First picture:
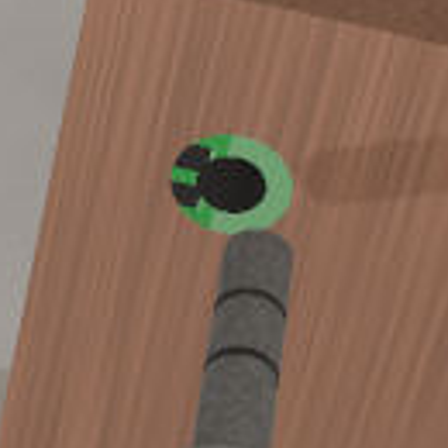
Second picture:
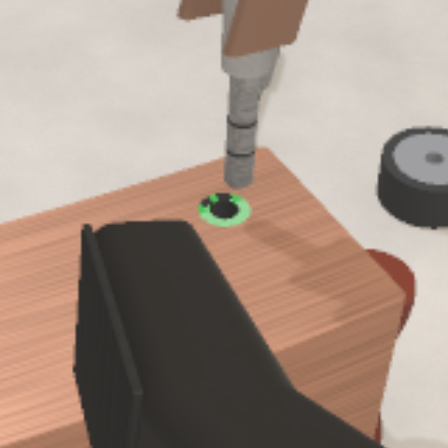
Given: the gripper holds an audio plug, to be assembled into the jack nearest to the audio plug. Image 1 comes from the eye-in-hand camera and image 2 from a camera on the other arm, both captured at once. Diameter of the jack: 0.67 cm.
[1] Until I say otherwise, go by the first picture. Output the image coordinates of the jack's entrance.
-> (231, 184)
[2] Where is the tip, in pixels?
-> (259, 249)
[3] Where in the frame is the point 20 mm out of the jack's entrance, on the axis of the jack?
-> (207, 326)
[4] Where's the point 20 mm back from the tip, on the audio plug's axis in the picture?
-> (237, 405)
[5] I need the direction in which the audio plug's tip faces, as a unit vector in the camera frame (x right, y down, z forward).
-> [0.11, -0.47, 0.88]
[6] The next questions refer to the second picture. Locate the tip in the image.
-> (238, 182)
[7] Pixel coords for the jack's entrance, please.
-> (224, 209)
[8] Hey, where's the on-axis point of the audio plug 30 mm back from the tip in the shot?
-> (245, 65)
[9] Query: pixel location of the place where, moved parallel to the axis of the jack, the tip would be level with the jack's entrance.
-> (235, 217)
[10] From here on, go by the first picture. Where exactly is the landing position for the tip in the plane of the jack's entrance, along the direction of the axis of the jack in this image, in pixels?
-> (268, 184)
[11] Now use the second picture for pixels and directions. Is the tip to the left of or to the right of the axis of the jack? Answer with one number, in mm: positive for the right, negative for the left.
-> 3
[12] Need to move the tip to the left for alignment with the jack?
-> Yes
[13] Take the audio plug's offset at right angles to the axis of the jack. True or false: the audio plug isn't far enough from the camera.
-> True
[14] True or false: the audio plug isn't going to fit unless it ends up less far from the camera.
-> False
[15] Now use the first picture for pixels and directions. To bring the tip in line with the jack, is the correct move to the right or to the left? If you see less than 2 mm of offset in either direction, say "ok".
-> Left
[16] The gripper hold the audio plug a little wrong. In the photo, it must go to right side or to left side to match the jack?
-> Left side
